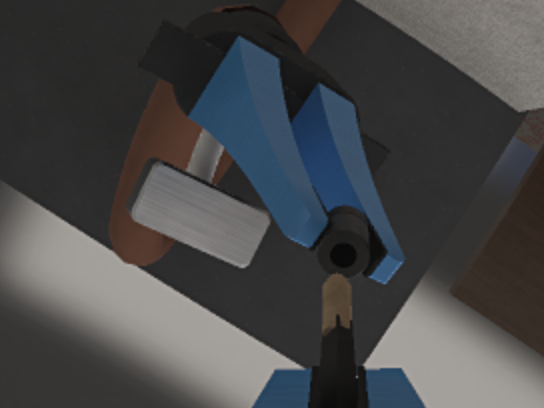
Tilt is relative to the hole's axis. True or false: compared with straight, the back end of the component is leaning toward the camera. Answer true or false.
false
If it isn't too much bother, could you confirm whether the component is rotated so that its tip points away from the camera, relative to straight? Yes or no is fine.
No
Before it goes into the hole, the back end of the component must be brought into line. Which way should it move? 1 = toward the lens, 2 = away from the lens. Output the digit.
1
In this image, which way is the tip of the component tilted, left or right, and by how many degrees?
Left, 3 degrees
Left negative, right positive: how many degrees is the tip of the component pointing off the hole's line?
-3°
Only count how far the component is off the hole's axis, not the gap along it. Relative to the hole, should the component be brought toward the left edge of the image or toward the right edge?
It should be brought toward the right edge.
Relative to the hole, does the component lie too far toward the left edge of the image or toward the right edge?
It lies too far toward the left edge.
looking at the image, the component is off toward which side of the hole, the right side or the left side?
the left side
